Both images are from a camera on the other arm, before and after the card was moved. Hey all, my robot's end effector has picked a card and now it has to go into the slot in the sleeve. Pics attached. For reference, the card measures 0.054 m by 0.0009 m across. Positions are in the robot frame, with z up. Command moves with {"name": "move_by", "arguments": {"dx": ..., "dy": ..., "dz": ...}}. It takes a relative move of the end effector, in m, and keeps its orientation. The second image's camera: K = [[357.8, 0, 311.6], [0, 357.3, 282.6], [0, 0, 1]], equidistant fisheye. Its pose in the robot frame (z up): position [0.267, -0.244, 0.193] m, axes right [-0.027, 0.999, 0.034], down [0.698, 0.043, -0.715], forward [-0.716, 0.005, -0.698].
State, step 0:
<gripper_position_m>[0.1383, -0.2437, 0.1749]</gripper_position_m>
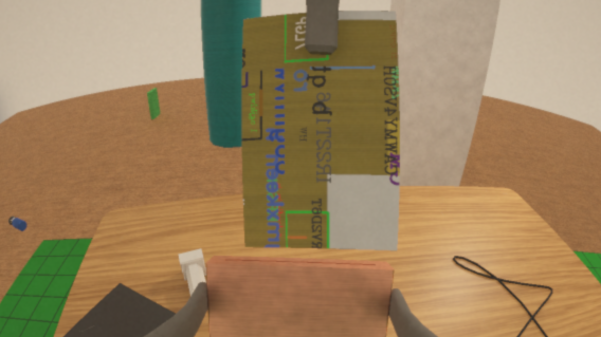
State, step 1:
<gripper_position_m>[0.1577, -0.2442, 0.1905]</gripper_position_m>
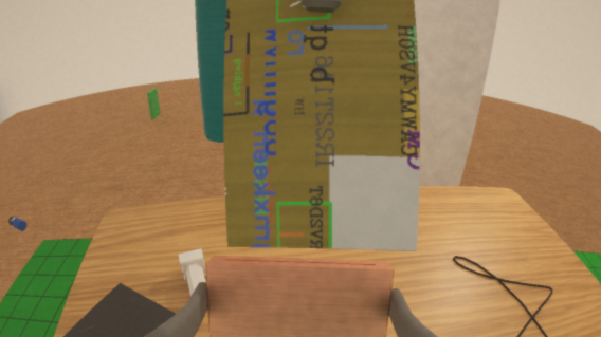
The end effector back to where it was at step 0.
{"name": "move_by", "arguments": {"dx": -0.0194, "dy": 0.0005, "dz": -0.0156}}
